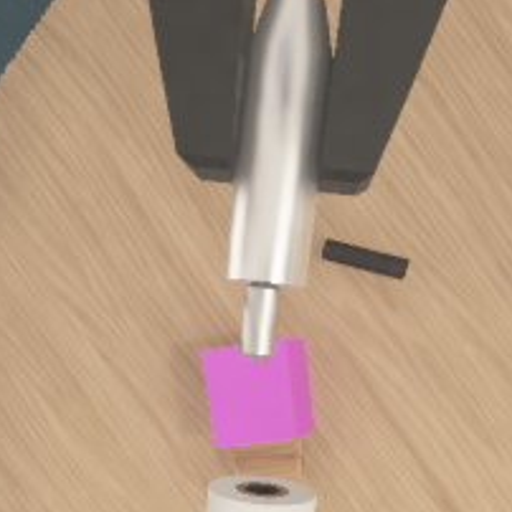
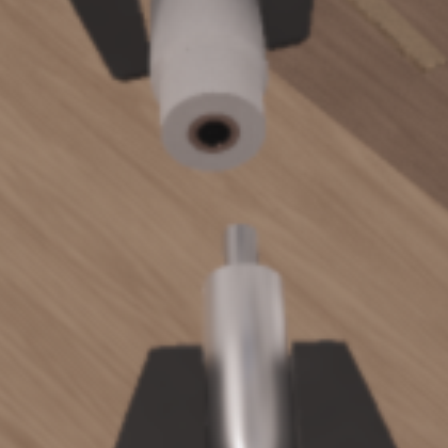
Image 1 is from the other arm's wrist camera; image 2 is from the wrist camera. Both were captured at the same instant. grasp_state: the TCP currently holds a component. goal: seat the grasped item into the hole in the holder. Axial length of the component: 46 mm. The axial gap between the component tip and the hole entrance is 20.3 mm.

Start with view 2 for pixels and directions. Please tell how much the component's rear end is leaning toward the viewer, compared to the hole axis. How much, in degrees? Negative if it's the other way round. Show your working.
If it were straight, the component would be seen about 49° from end-on
It's seen about 51° from end-on
Its rear end leans 51 - 49 = 2° away from the viewer, so its tip points toward the viewer
So: -2
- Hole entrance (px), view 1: [262, 489]
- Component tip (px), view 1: [256, 358]
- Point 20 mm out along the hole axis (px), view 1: [274, 363]
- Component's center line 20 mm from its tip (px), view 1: [272, 217]
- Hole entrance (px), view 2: [213, 133]
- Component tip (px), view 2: [239, 231]
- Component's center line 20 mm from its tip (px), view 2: [245, 338]
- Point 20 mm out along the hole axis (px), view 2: [220, 222]
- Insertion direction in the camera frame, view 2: [-0.07, -0.83, 0.56]
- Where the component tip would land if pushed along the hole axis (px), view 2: [231, 141]
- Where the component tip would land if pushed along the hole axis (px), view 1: [245, 484]

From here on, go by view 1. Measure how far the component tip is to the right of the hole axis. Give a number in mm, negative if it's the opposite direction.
-2.9

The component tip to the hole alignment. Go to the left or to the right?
Right
